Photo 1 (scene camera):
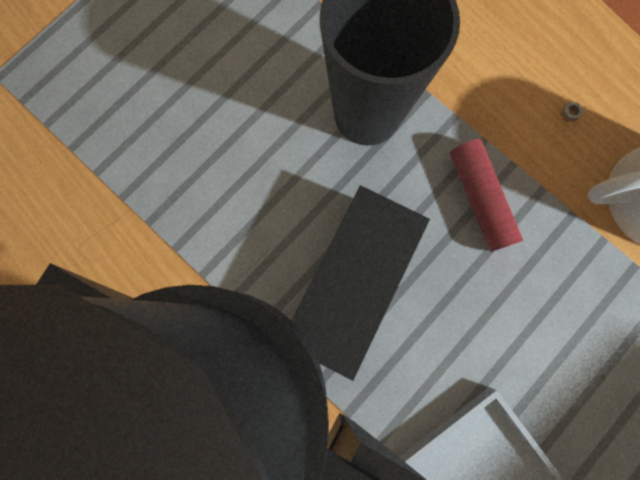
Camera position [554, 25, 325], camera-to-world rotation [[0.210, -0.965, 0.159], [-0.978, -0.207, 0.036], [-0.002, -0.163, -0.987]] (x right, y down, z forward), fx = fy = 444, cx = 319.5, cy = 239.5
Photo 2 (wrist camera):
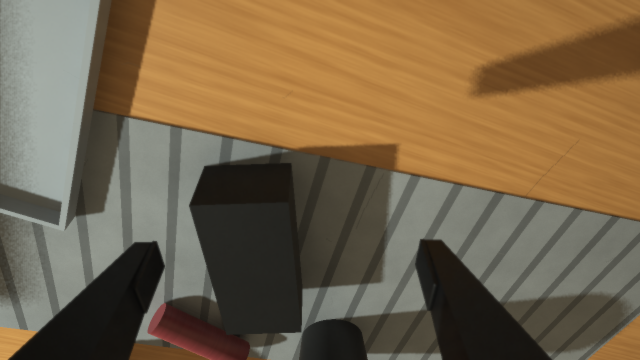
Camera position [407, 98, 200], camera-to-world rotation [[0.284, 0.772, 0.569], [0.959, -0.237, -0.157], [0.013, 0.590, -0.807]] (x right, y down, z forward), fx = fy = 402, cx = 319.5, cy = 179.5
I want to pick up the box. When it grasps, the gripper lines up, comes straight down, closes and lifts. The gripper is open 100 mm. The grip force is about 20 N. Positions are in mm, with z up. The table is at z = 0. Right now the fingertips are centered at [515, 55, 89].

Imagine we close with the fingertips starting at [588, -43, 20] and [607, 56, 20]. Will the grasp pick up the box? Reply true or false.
true
